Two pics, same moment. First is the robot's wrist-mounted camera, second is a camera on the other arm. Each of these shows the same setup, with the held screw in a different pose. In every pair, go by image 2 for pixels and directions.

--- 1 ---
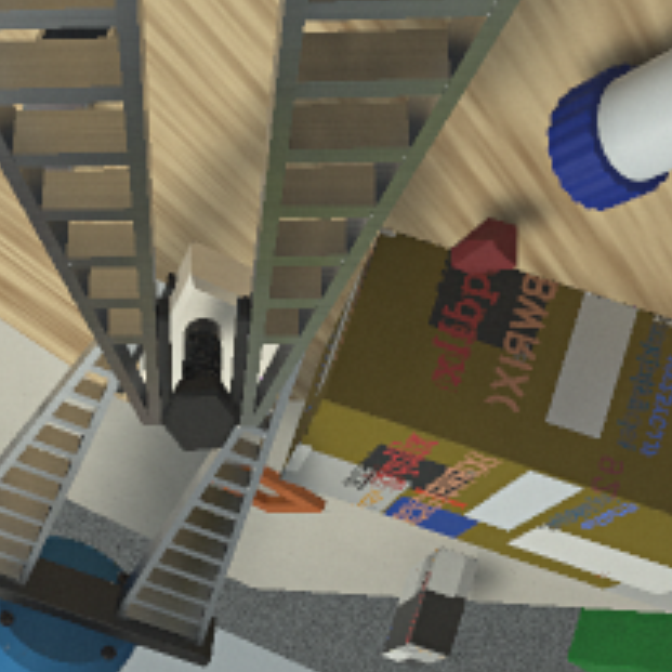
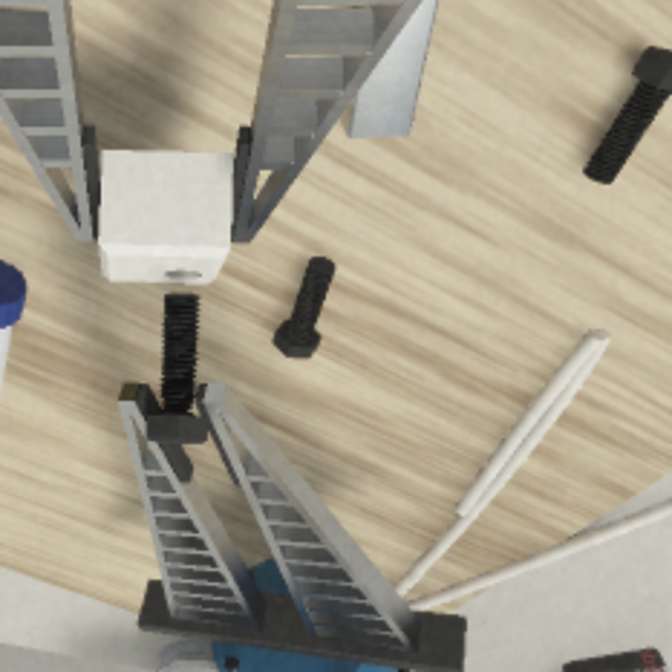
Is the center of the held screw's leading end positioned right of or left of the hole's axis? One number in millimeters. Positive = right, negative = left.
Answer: 0.0

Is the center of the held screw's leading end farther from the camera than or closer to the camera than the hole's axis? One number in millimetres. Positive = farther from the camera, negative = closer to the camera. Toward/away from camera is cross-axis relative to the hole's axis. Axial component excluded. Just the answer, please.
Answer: 0.0
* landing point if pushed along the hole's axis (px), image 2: [182, 274]

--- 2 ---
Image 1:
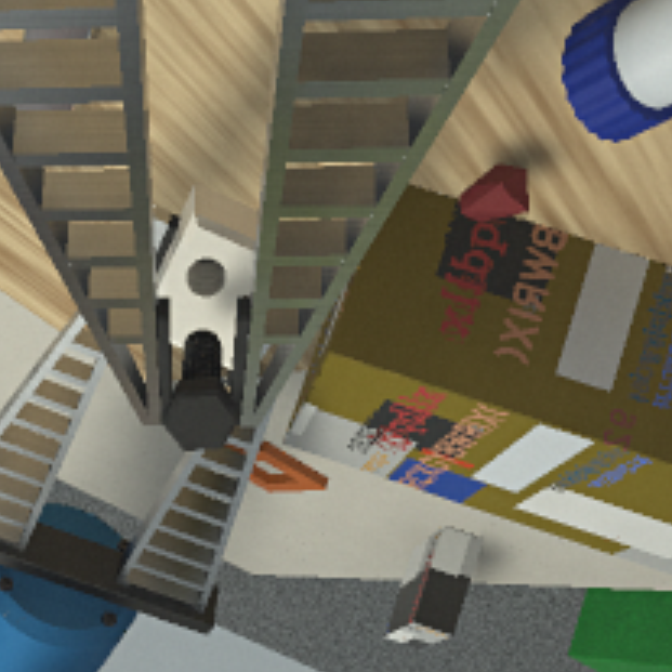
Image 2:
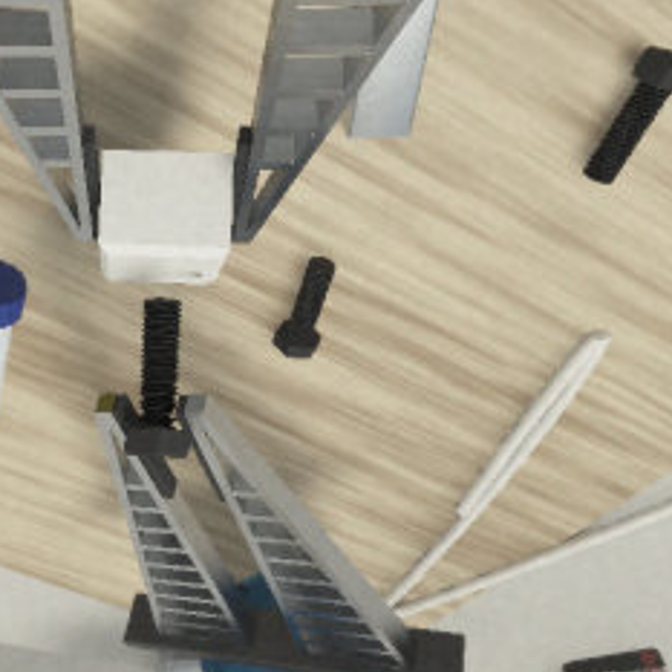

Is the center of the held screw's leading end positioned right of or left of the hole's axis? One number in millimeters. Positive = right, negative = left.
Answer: -3.9

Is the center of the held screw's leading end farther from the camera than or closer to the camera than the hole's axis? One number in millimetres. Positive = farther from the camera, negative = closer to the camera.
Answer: -10.7
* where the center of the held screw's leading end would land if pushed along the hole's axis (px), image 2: [164, 262]

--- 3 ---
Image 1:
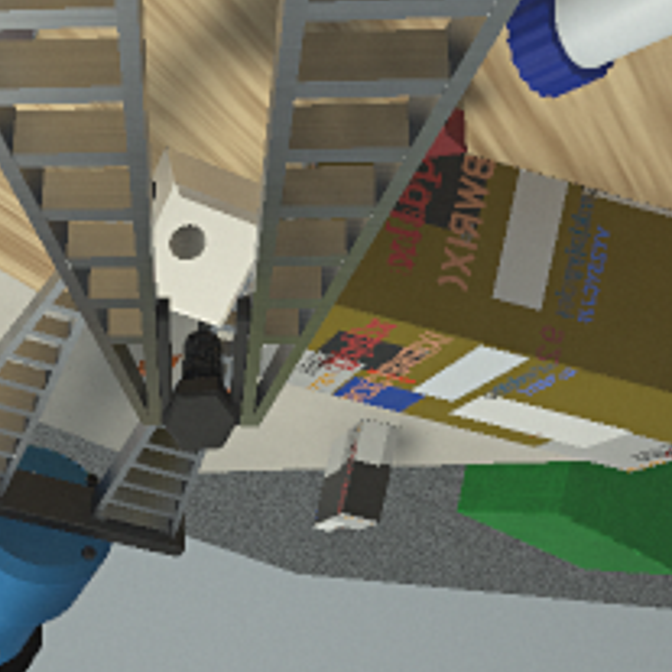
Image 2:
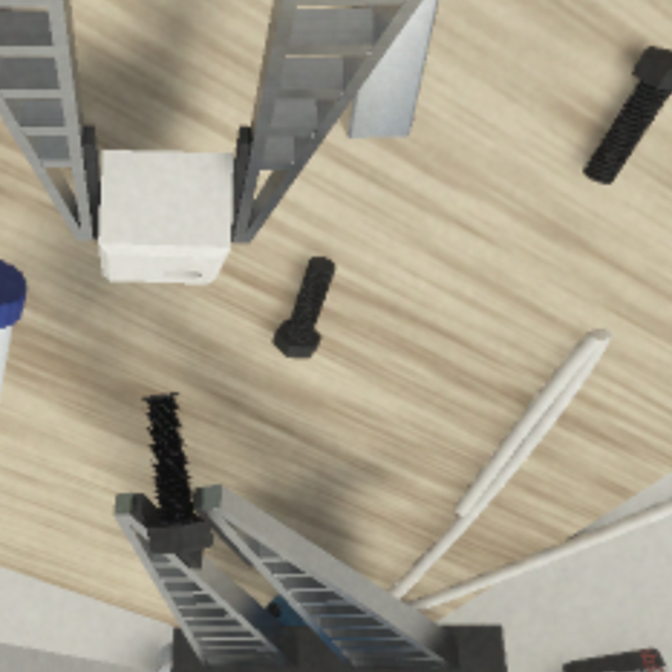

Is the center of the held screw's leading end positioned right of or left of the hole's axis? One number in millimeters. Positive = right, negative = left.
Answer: -3.5

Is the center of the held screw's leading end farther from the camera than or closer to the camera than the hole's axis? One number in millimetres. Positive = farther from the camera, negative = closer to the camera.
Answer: -8.5
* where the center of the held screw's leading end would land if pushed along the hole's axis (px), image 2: [166, 264]

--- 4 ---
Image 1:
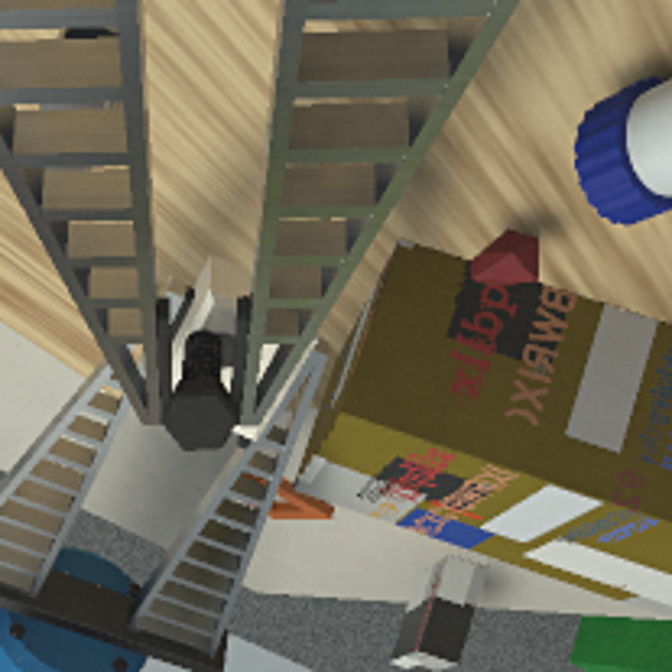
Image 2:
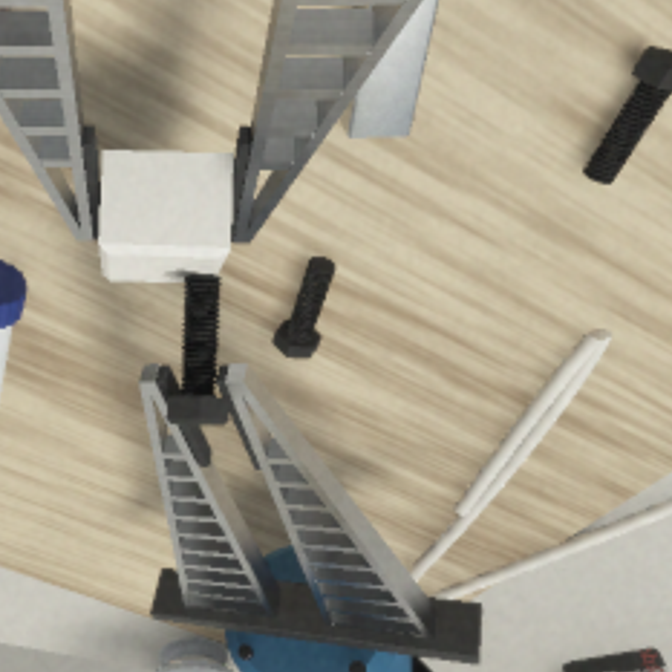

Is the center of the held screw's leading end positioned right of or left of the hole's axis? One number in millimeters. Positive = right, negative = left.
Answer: 4.2

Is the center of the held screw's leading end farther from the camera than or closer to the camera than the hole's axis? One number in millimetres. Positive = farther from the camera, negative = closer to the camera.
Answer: -0.1
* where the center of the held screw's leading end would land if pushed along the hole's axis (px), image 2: [203, 274]

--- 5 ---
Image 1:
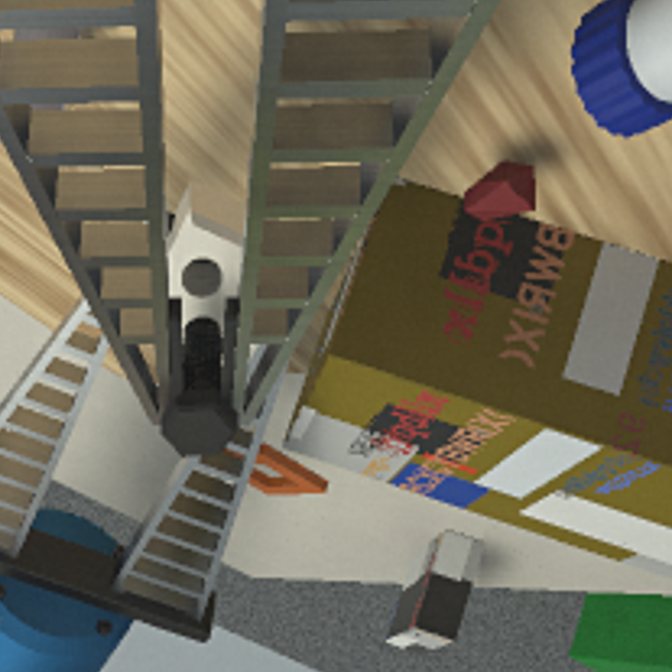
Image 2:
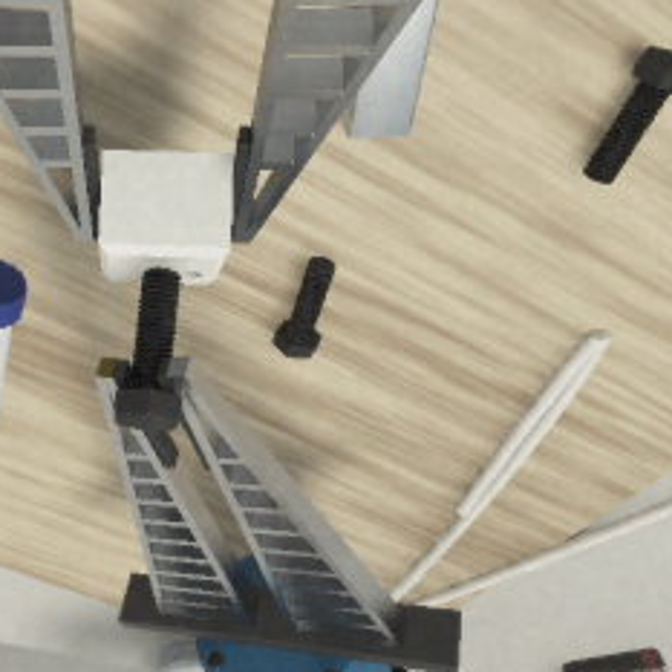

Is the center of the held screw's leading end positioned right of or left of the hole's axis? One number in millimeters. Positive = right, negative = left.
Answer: -4.3

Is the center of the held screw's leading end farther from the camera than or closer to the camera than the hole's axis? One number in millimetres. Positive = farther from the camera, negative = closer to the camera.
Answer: -9.5
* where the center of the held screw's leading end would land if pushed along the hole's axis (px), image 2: [162, 263]

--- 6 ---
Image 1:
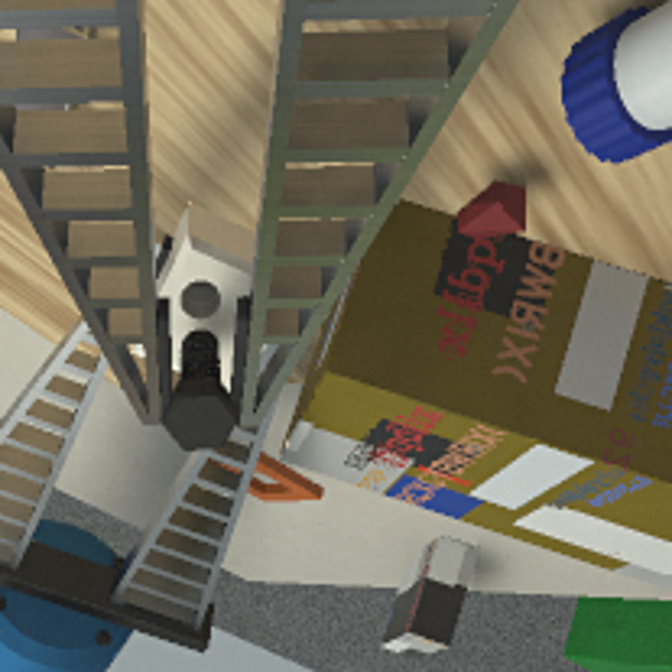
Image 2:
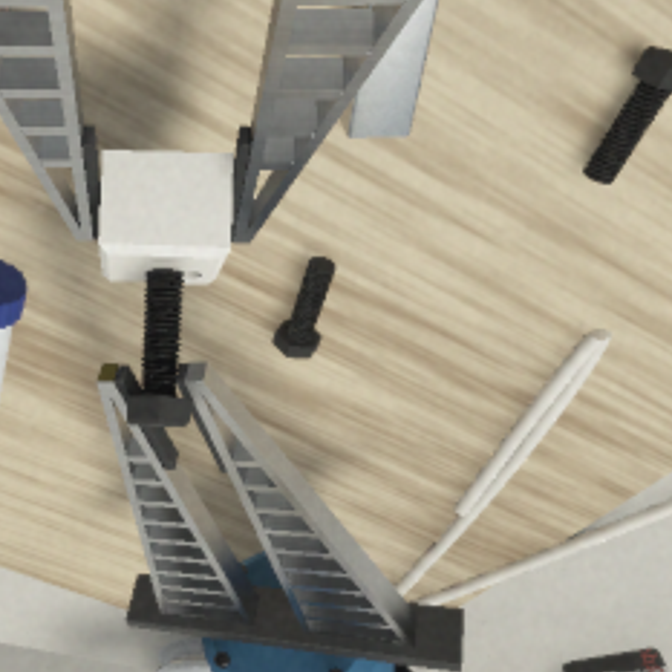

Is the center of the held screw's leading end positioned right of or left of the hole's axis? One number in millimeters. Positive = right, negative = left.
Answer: -3.6

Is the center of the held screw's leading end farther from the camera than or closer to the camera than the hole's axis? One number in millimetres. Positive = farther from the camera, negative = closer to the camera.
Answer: -8.6
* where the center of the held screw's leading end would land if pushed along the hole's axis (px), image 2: [165, 264]
